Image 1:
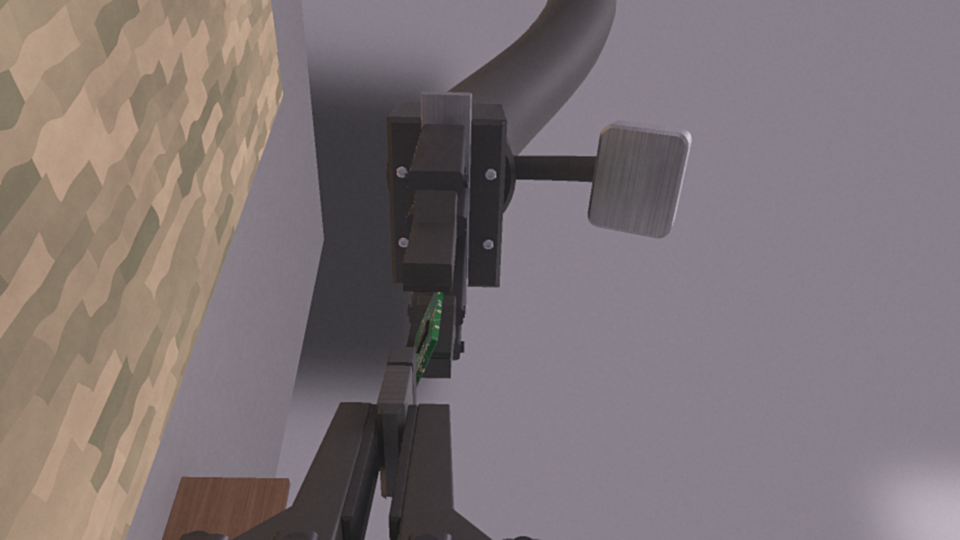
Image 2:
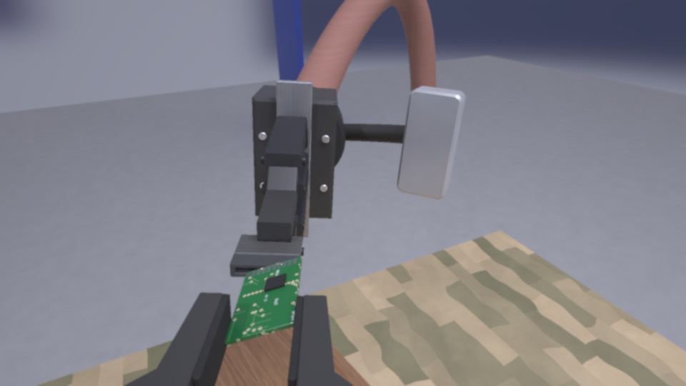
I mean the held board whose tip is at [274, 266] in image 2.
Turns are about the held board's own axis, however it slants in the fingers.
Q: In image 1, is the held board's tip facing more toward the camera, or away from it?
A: toward
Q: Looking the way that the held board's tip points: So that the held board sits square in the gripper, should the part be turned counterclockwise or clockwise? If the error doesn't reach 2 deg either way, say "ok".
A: clockwise
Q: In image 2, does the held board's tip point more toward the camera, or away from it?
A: away
